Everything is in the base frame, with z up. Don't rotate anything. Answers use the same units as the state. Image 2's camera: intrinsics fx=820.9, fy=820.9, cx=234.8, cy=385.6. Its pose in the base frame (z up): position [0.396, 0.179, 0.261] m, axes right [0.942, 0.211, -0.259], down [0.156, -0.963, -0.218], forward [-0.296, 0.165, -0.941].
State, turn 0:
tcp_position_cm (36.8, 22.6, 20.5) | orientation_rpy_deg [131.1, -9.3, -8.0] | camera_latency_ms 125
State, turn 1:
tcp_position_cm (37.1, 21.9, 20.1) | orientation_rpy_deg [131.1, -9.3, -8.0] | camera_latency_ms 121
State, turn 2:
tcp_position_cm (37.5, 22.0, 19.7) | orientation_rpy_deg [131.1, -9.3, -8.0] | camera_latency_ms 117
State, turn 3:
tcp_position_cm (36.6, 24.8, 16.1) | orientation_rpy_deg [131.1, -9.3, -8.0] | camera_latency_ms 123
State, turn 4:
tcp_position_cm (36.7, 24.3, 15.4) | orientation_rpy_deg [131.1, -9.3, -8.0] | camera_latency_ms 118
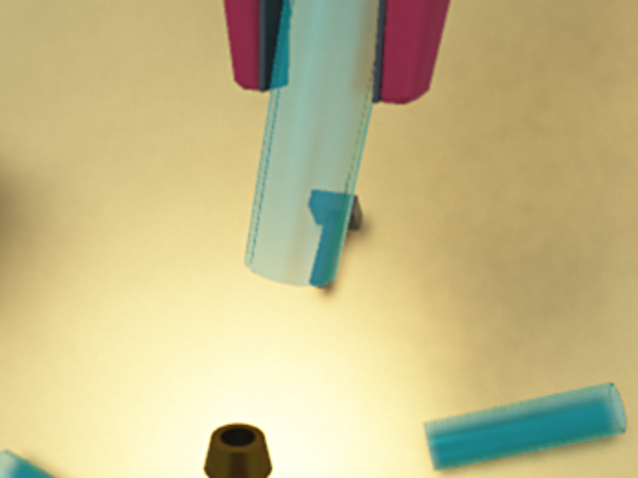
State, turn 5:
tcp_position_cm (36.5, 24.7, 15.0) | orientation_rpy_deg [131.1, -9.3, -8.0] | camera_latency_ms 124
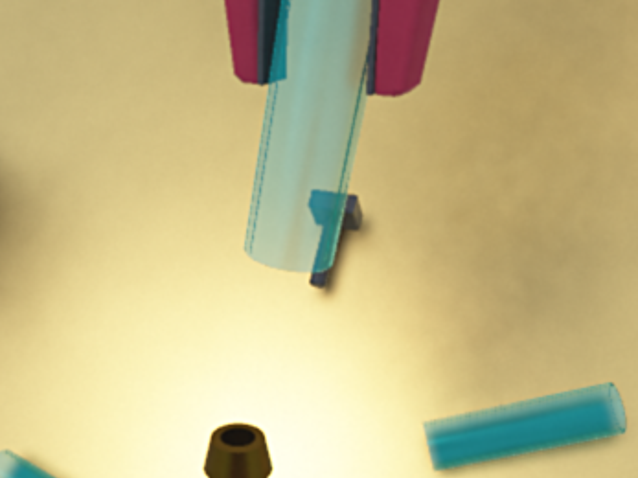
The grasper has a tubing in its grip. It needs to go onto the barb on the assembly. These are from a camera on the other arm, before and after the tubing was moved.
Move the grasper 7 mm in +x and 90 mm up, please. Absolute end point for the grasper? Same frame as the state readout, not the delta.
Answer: (37.2, 24.7, 24.0)

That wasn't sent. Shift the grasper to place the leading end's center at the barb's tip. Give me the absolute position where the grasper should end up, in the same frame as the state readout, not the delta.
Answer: (36.1, 21.6, 14.2)

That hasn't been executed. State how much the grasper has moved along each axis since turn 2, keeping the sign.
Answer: (-1.0, 2.7, -4.7)
